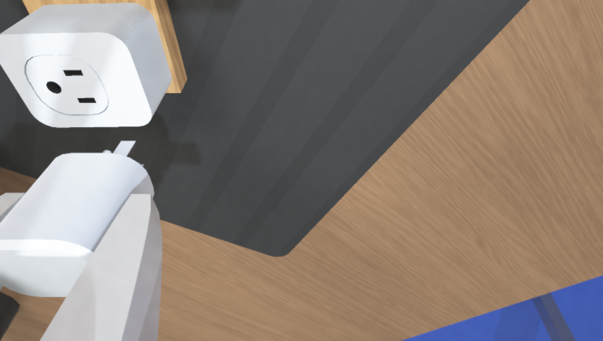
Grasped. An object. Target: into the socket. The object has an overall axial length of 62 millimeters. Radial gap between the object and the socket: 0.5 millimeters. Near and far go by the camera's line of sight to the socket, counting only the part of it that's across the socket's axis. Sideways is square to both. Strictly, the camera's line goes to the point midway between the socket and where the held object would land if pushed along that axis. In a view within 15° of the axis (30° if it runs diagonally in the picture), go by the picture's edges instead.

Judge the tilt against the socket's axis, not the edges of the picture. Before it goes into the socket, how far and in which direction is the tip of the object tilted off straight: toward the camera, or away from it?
2° away from the camera
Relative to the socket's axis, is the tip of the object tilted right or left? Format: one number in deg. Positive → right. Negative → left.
2
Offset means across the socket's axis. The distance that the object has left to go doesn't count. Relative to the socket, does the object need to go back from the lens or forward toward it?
Forward toward the lens, 7.0 mm.
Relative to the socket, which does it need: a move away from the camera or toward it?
toward
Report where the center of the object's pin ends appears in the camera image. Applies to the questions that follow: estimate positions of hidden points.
(122, 153)
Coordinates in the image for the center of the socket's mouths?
(68, 87)
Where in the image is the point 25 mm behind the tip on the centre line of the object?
(97, 192)
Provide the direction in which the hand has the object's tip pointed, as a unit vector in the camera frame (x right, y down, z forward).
[0.01, -0.64, 0.76]
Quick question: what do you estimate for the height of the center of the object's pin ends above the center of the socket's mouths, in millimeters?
10.4
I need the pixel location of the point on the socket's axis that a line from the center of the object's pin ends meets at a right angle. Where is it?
(55, 100)
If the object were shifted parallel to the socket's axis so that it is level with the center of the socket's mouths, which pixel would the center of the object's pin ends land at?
(130, 139)
